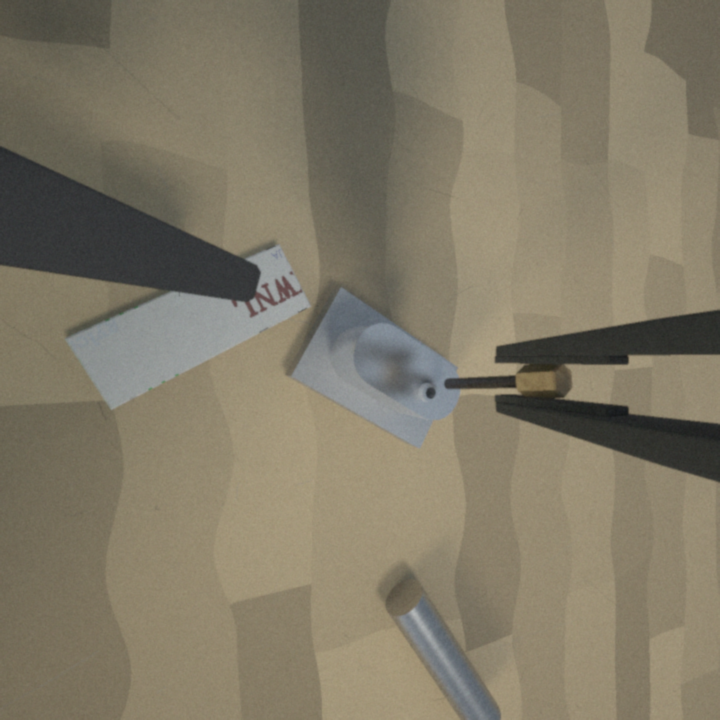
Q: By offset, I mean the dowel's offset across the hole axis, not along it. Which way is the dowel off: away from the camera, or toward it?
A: away
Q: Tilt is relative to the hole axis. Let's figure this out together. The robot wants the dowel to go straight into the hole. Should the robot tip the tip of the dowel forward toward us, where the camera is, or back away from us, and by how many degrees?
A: Back away from us, 8 degrees.
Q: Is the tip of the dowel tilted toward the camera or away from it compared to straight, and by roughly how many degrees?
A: Toward the camera, 8°
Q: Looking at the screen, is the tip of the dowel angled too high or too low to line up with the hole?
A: Too low
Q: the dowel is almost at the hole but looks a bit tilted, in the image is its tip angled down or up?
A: its tip is angled down.
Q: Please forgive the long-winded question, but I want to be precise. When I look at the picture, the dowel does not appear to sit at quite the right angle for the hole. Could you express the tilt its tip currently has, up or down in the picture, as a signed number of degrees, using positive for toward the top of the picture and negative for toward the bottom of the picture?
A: -5°
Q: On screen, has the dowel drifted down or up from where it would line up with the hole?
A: Up
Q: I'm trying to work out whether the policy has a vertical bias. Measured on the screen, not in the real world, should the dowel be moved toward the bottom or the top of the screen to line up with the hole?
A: Bottom
